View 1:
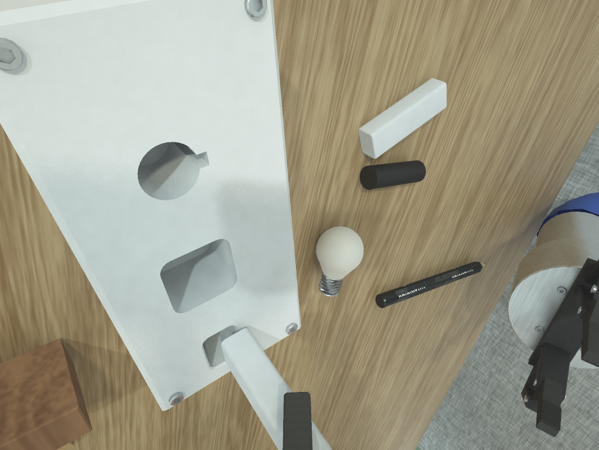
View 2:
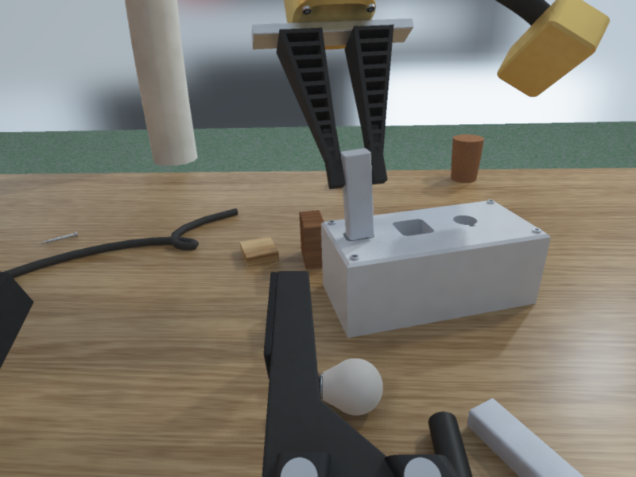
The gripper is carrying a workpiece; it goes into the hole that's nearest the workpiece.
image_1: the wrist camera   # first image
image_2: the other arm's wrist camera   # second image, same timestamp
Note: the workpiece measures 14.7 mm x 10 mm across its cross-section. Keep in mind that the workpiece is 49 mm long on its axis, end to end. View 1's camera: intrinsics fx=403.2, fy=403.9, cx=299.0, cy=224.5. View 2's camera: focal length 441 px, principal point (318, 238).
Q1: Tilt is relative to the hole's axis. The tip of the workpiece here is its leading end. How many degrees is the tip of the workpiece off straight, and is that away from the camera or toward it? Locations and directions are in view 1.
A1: 3°, toward the camera

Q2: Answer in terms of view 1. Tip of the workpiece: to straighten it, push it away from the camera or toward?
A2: Away

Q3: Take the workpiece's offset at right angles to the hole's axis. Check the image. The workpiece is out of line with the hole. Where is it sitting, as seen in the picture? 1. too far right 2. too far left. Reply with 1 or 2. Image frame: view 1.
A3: 1
